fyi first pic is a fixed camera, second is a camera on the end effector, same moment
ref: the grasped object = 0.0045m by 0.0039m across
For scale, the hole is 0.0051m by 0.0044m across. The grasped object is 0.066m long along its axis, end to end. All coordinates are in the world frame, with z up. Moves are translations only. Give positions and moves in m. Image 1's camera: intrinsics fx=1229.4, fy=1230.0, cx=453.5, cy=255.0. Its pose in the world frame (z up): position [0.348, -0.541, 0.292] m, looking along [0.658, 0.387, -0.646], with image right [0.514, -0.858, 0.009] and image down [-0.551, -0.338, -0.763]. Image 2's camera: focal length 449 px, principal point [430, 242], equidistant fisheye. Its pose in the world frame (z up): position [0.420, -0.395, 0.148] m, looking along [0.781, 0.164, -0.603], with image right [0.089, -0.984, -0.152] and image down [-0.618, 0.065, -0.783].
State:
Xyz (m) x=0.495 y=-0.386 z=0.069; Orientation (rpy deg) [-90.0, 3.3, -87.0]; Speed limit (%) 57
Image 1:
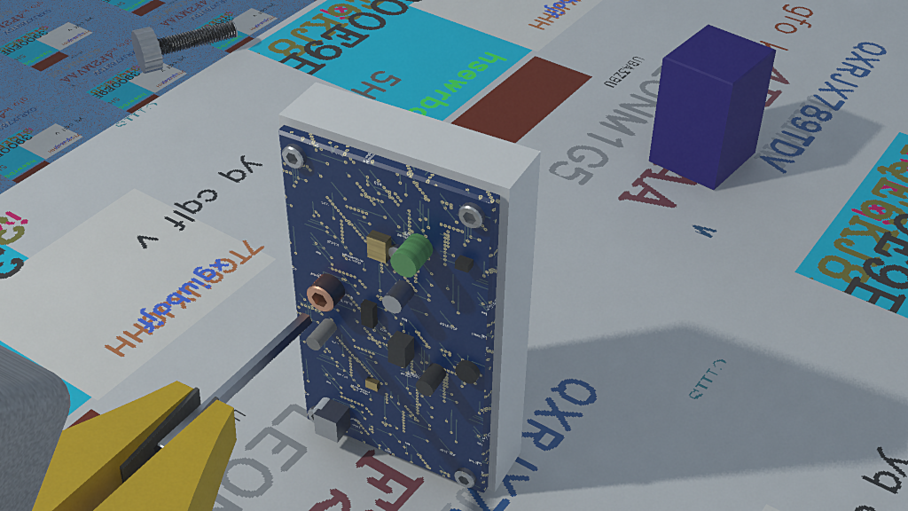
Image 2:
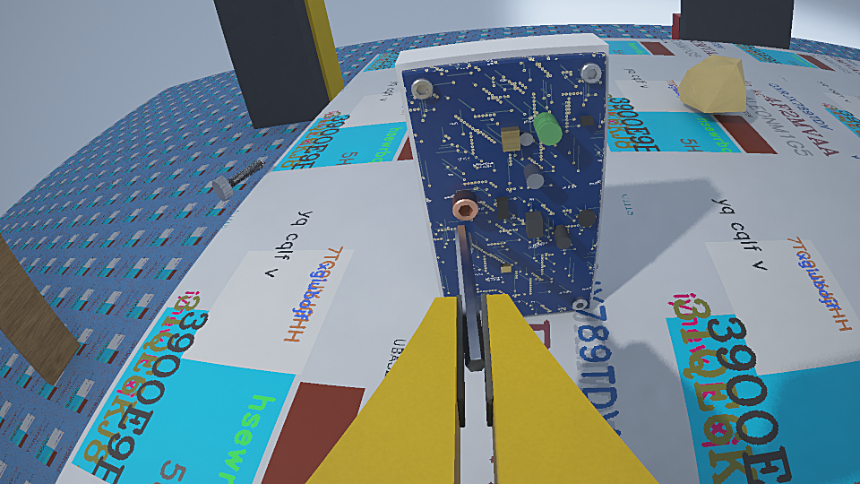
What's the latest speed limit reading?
57%
